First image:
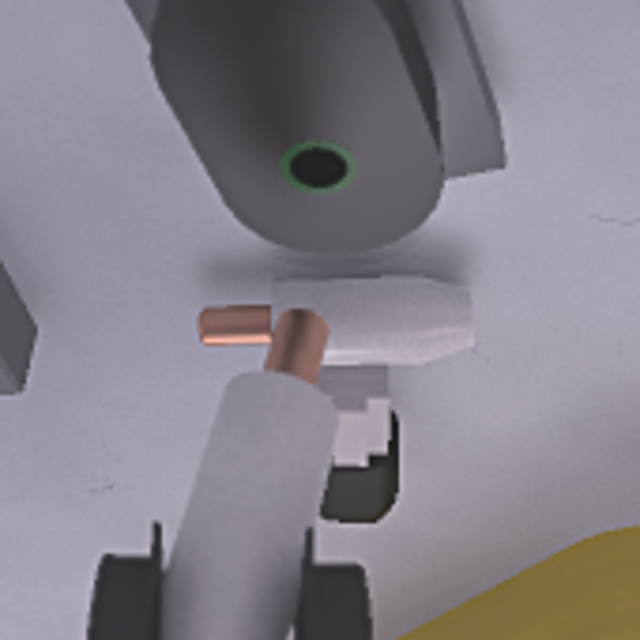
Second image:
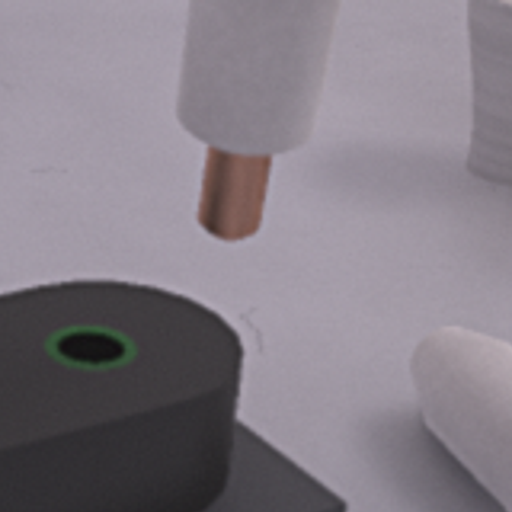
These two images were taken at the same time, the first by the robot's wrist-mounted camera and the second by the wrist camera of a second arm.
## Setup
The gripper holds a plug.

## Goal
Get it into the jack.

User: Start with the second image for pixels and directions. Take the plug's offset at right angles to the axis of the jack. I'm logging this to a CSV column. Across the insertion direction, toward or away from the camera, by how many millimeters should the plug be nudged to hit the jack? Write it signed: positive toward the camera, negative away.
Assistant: 2
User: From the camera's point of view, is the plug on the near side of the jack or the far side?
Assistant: The far side.
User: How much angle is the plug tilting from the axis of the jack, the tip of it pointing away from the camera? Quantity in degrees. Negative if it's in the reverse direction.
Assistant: +11
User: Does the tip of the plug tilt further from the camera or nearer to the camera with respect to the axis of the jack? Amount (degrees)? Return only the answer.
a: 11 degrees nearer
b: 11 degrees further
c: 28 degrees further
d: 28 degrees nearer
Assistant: b
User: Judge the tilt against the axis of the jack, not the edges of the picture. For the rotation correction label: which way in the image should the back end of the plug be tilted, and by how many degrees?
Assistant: Left, 2°
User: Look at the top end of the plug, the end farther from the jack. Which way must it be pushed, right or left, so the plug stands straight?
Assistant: Left
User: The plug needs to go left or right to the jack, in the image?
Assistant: Left
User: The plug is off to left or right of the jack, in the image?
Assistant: Right
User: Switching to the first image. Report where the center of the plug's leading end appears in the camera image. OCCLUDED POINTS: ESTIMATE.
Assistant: (305, 320)
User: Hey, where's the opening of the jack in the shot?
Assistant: (318, 167)
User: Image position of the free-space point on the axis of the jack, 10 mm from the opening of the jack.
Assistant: (316, 241)
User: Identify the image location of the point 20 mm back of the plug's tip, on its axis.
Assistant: (258, 490)
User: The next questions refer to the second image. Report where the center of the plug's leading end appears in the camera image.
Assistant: (227, 227)
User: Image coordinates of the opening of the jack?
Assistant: (91, 347)
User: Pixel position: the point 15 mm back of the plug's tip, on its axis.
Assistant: (253, 70)
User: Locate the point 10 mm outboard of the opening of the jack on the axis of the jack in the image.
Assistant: (98, 241)
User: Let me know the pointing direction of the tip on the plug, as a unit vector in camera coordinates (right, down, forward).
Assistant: [-0.09, 0.64, 0.76]
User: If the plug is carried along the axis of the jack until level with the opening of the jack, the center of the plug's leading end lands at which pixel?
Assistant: (214, 346)
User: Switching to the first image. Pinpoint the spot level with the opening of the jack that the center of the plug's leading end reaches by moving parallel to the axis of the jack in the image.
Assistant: (307, 237)
